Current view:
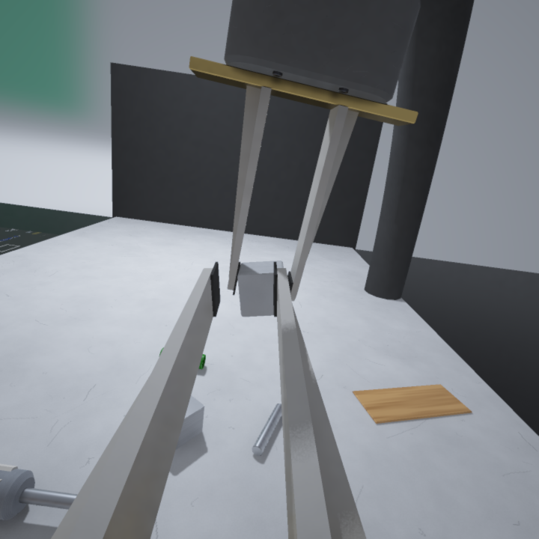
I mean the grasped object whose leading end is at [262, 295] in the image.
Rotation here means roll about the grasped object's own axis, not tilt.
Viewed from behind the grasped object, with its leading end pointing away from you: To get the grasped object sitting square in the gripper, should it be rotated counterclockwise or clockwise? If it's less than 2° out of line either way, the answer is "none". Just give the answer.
Counterclockwise
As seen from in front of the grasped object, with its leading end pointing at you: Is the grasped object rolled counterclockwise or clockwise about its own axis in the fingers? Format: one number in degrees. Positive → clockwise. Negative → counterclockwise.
-15
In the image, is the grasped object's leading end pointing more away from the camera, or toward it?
Toward
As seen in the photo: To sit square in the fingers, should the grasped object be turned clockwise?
Yes
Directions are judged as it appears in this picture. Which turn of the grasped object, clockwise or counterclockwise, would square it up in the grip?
Clockwise
